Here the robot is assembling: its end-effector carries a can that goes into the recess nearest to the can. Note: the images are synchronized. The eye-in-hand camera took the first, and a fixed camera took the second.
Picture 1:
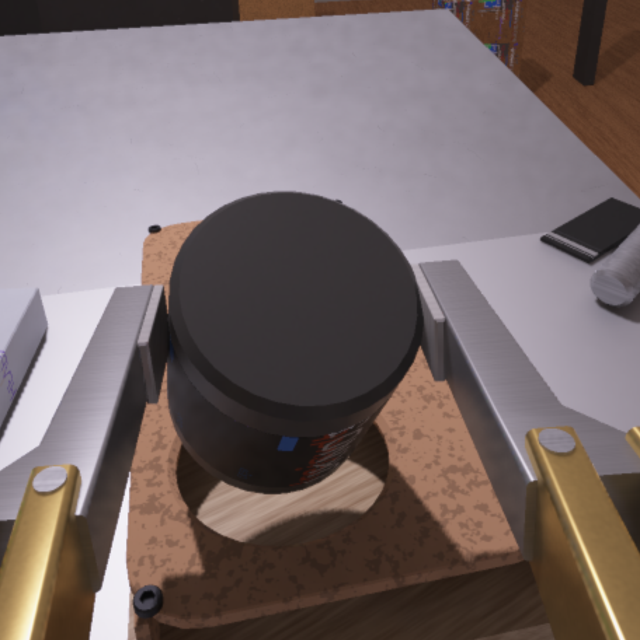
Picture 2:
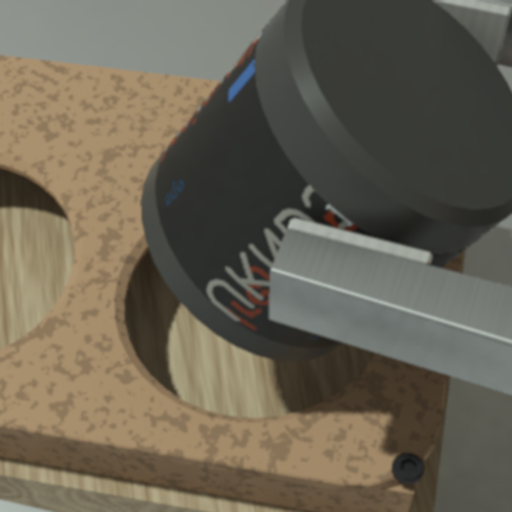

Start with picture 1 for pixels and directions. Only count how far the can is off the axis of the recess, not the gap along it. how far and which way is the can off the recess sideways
2.0 mm left
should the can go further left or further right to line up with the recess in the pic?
further right
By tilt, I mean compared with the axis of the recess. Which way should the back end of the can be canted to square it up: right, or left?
It should be canted left.
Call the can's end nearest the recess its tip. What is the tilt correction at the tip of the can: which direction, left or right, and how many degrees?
Right, 9.5°
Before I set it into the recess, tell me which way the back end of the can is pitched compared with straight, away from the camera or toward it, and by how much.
Toward the camera by 31.4°
